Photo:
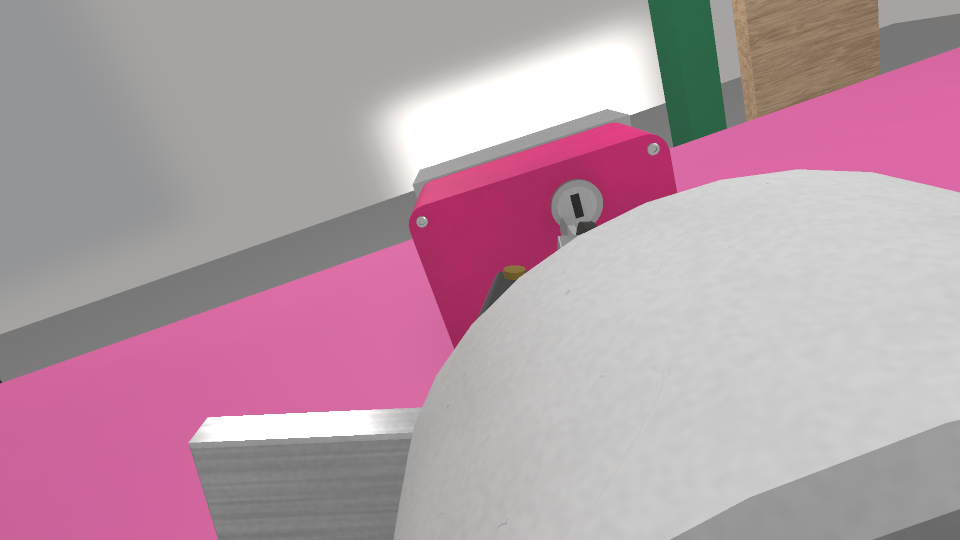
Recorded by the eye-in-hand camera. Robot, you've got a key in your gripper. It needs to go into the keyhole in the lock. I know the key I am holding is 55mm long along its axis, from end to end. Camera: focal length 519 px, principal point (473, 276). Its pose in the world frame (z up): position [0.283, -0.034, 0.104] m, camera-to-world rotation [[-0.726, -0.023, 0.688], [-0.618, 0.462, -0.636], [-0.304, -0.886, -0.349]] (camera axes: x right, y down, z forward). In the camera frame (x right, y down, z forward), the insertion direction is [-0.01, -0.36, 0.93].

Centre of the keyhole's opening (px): (577, 205)
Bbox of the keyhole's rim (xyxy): [569, 192, 584, 218]
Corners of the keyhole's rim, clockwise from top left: (569, 195), (578, 192), (584, 216), (575, 218)
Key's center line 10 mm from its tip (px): (568, 233)
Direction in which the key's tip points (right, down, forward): [-0.01, -0.36, 0.93]
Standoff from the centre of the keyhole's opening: 1 mm
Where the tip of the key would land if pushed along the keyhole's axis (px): (562, 224)
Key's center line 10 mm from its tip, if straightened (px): (568, 233)
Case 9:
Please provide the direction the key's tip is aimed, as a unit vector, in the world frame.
[0.65, -0.76, 0.00]
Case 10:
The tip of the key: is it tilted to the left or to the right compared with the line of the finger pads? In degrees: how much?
0°
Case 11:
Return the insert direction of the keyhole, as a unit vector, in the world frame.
[0.65, -0.76, 0.00]
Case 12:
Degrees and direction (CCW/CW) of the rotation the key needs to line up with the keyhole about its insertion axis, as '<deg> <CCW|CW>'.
15 CCW
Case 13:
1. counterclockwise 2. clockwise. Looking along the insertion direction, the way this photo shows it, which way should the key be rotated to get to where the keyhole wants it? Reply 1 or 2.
1
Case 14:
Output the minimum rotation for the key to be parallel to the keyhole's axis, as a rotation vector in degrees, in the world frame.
[0, 0, 0]
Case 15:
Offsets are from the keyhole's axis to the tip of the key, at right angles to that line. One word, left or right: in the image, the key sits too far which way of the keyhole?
left
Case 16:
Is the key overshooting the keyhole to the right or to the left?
left
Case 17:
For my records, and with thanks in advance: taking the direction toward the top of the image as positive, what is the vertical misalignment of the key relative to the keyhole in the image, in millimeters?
-7 mm
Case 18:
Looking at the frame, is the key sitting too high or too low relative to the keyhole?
Too low
